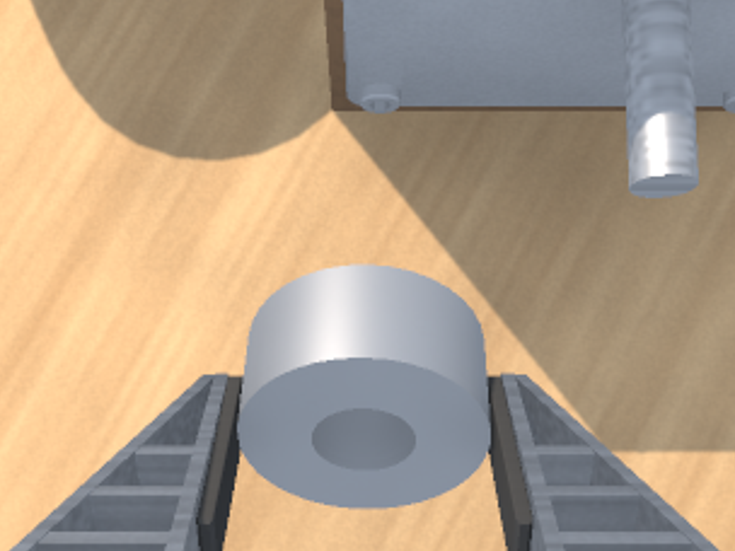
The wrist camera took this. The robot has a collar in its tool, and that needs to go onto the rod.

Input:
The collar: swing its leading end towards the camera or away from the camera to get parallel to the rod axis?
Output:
towards
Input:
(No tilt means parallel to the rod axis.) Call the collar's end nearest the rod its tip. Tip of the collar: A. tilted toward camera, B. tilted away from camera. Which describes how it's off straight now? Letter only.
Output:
B
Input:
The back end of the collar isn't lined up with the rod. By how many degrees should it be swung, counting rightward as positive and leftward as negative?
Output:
-3°
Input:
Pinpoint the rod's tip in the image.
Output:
[663, 186]
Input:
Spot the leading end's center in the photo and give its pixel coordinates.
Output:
[366, 348]
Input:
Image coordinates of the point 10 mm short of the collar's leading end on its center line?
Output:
[364, 410]
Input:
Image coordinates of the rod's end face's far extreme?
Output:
[659, 197]
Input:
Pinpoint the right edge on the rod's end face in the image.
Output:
[698, 184]
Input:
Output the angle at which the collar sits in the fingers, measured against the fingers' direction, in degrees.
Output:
20 deg
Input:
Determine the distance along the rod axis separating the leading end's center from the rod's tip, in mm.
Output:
21.0 mm
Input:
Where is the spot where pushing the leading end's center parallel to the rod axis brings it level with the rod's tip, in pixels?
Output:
[366, 189]
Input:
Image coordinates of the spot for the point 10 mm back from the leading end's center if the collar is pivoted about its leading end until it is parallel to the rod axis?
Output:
[366, 427]
